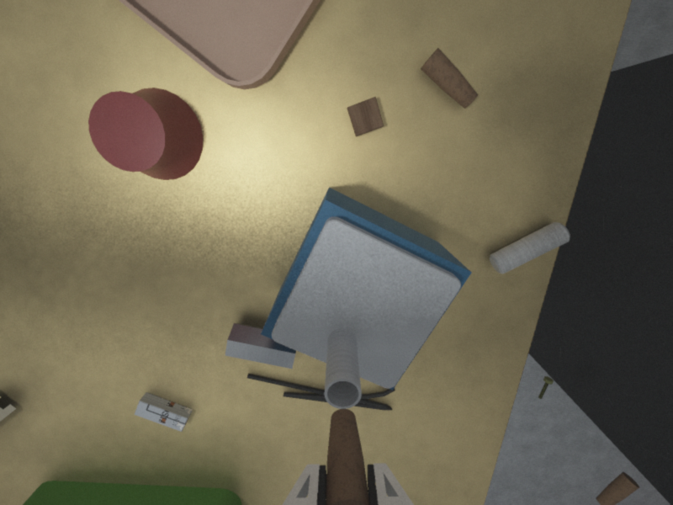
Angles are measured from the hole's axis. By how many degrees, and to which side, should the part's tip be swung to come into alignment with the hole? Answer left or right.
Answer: 1.6 degrees, right

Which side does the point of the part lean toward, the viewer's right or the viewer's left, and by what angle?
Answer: The viewer's left, 1.6°

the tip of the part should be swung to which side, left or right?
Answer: right

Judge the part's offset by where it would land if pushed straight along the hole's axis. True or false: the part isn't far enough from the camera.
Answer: False

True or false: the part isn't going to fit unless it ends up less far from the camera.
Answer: True

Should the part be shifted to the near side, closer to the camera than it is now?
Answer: Yes
